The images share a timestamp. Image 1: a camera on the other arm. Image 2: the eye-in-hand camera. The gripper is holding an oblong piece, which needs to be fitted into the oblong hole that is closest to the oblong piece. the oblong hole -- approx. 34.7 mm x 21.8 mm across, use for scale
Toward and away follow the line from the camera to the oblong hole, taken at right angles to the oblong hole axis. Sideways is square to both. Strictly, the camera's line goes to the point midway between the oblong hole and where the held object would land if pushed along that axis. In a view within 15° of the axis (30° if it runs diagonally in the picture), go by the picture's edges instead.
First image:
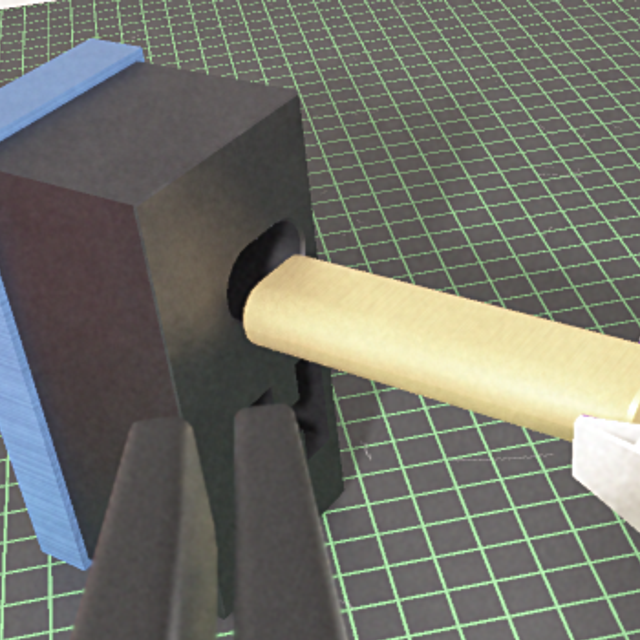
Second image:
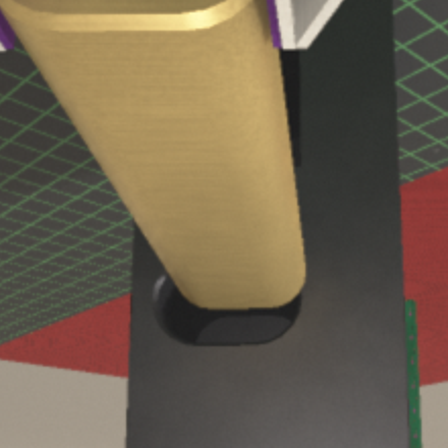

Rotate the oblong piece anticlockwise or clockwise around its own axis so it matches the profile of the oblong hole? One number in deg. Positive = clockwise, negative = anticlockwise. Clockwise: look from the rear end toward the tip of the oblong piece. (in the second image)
0
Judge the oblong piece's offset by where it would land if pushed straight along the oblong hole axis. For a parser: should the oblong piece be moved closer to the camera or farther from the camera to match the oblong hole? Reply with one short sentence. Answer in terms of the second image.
It should be moved closer to the camera.
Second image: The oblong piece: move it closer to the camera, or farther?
Closer
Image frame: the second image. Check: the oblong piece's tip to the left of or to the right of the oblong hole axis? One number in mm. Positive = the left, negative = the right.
-6
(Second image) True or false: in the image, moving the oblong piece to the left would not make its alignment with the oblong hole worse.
True
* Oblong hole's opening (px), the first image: [267, 271]
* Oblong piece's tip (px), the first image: [274, 298]
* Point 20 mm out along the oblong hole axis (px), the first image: [328, 288]
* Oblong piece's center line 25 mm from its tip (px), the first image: [351, 320]
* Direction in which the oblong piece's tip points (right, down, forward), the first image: [-0.83, -0.31, 0.47]
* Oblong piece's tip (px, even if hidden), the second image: [241, 273]
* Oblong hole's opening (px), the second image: [227, 299]
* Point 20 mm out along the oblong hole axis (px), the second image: [215, 272]
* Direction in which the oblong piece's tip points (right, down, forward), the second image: [-0.03, 0.21, 0.98]
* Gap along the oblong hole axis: 4 mm
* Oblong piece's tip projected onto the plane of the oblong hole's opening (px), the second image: [243, 279]
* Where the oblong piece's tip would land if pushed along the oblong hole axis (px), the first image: [261, 294]
